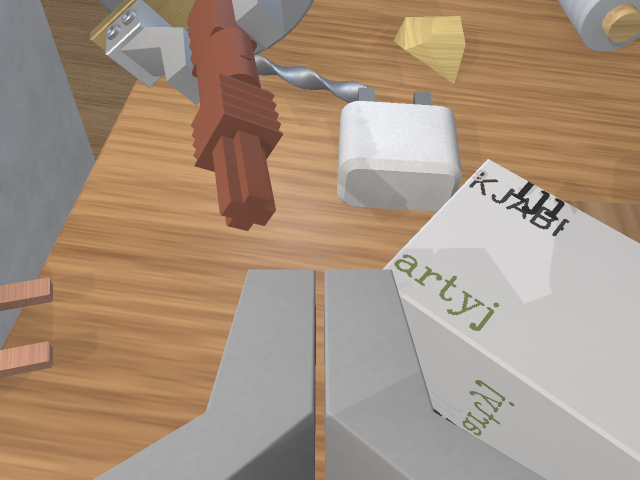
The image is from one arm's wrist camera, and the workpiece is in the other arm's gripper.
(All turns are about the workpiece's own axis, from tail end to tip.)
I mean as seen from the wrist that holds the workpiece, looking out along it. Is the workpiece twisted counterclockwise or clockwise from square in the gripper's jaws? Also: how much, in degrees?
22° clockwise
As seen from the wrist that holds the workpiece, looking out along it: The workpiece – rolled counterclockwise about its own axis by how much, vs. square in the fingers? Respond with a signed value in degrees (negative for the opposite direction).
-22
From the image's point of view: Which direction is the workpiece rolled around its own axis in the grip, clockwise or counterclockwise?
Counterclockwise
